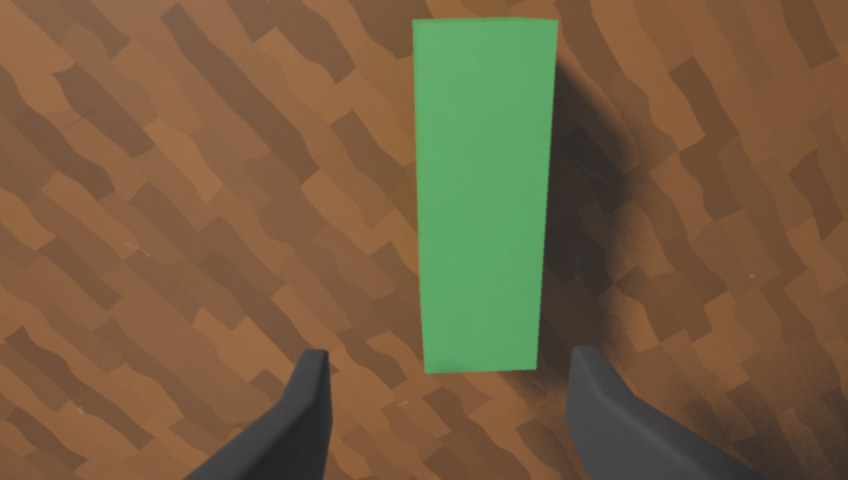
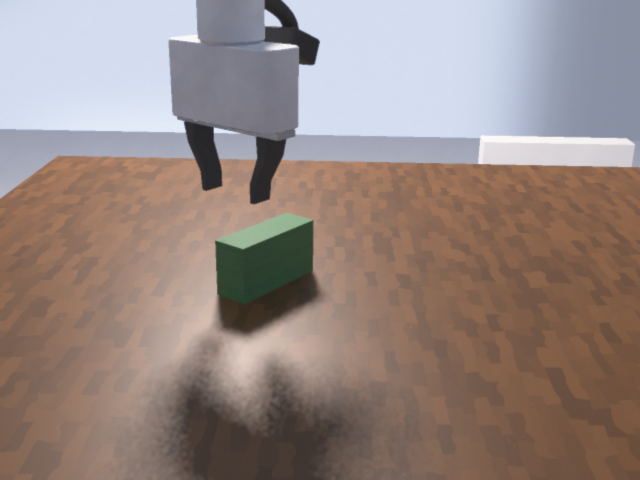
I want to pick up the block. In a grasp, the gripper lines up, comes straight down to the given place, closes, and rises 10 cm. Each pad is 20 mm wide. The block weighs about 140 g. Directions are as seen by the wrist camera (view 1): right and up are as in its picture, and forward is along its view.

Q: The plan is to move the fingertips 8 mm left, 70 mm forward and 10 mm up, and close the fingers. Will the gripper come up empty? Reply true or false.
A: true

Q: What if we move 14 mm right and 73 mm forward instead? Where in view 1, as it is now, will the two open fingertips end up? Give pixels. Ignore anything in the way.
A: (407, 333) and (556, 331)

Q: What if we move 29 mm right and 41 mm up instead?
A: (468, 197) and (703, 196)

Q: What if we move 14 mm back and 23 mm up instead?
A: (318, 285) and (586, 282)

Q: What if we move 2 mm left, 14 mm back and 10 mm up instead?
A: (306, 354) and (575, 350)

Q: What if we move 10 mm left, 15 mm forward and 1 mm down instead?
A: (298, 376) and (510, 373)

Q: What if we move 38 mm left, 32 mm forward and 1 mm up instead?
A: (207, 353) and (397, 350)
